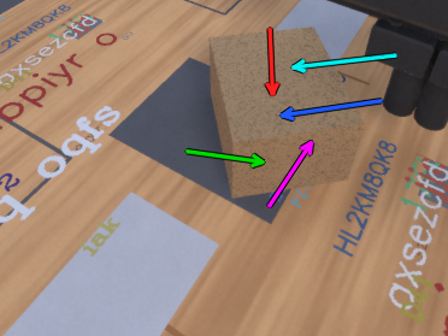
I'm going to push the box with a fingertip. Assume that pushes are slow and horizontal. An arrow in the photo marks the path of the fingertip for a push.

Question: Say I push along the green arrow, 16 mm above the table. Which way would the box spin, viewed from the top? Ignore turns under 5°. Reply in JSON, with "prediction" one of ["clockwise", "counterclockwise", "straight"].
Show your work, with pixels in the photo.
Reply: The push goes from [187, 151] to [262, 162].
In the photo, it goes mostly right.
The center of mass is at [275, 106].
The push's line passes below the center of mass.
Pushing right, below the center of mass, turns it counterclockwise.
Answer: {"prediction": "counterclockwise"}
